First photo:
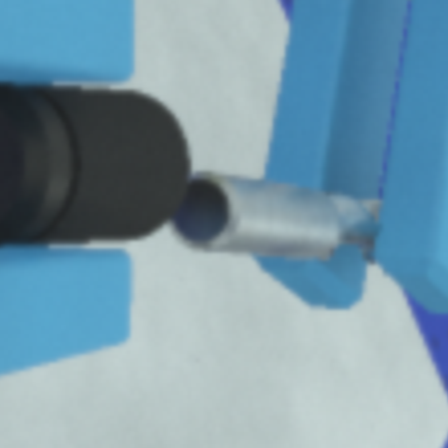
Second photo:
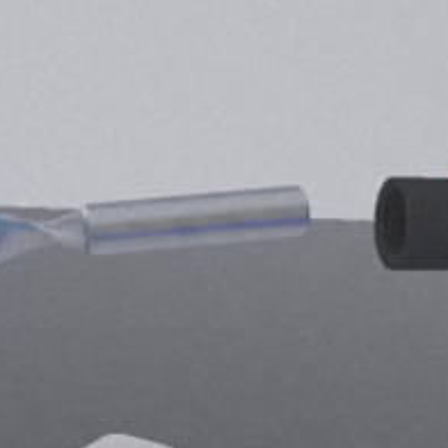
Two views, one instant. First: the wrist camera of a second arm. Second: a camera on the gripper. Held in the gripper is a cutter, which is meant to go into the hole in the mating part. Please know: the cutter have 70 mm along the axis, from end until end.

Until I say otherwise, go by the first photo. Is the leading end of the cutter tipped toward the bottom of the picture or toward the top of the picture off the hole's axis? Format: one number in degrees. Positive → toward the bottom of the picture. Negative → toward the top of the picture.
-3.2
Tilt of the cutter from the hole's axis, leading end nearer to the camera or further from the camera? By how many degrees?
6.5° nearer
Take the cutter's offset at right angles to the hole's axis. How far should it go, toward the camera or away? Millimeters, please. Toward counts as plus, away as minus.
-2 mm
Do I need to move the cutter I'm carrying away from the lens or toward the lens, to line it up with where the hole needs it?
I need to move it away from the lens.
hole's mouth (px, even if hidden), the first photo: (123, 165)
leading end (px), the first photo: (200, 210)
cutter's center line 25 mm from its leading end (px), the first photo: (289, 221)
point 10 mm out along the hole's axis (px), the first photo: (178, 166)
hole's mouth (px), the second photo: (391, 222)
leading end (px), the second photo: (304, 209)
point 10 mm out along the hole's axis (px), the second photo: (321, 221)
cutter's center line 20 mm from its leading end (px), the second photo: (162, 222)
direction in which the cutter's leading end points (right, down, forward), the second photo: [0.99, -0.09, 0.09]
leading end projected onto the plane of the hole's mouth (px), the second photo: (380, 211)
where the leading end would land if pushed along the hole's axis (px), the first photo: (140, 212)
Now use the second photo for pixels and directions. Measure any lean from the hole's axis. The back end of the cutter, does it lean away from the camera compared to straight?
Yes
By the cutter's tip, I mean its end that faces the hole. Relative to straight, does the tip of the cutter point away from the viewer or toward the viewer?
toward
